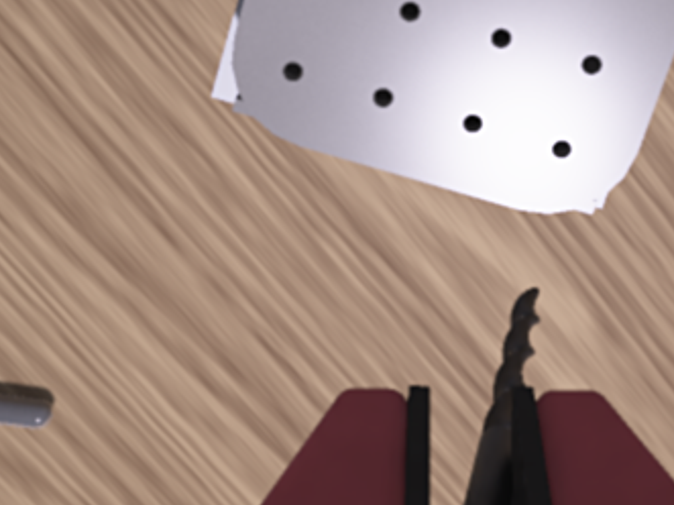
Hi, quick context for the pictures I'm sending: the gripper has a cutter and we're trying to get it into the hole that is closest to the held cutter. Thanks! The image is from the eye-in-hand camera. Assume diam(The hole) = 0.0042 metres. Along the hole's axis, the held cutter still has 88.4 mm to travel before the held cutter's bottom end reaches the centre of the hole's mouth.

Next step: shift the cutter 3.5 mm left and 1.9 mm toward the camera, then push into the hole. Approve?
No. That move goes the wrong way. Swing the cutter's tail end 7 degrees right and 15 degrees away from the camera, pivoting on its leading end. Move the cutter 3.5 mm right and 1.9 mm toward the camera. Then push it straight in.
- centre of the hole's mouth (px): (501, 38)
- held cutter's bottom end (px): (529, 298)
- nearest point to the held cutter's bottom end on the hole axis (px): (555, 279)
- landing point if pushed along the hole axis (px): (486, 49)
